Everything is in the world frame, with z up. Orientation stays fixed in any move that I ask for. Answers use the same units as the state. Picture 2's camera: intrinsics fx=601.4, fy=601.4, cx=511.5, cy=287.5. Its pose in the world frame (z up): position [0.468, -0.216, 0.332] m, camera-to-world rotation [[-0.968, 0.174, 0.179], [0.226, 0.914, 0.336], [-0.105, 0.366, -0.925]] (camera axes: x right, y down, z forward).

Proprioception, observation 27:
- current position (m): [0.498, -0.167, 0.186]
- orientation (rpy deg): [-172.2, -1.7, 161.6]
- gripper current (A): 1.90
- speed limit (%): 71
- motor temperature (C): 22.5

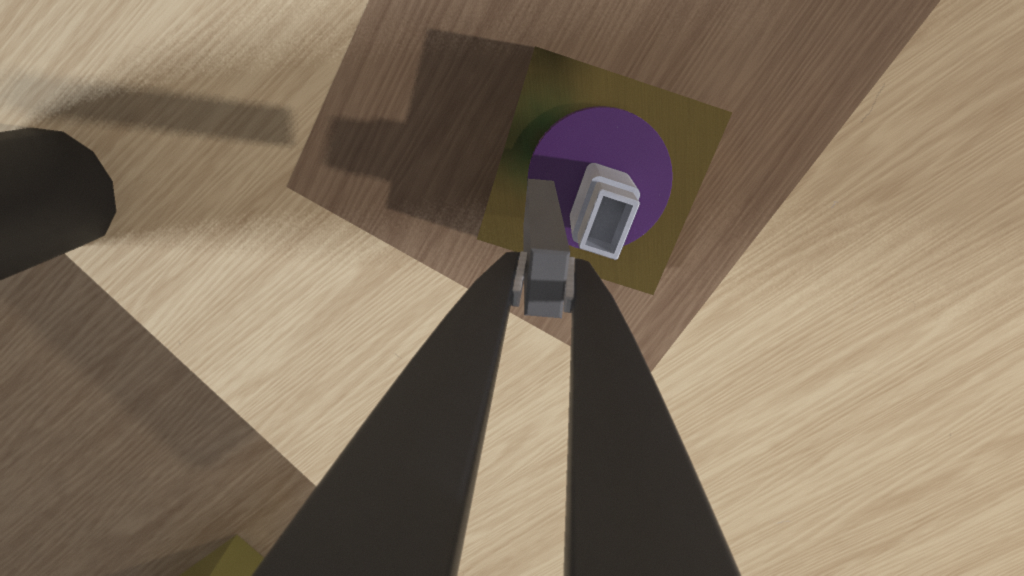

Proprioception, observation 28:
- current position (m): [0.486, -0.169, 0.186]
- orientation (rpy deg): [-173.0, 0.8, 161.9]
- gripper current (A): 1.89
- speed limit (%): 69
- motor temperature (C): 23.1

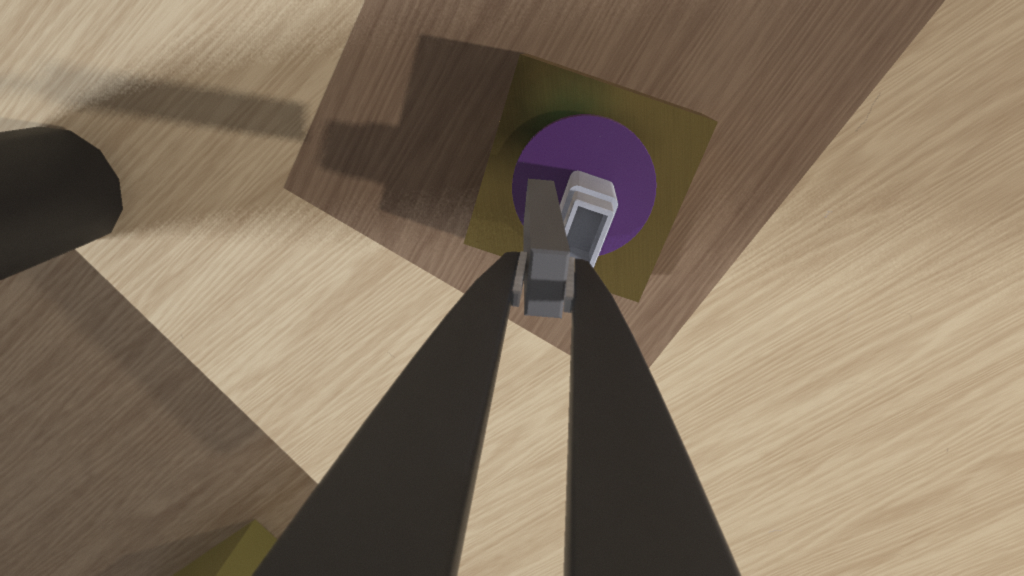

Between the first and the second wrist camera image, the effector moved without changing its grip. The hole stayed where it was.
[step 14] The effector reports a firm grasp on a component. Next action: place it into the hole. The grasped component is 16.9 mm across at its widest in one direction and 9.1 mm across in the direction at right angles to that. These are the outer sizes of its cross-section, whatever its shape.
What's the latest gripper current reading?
1.89 A

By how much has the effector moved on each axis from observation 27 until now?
[-0.012, -0.002, 0.000]
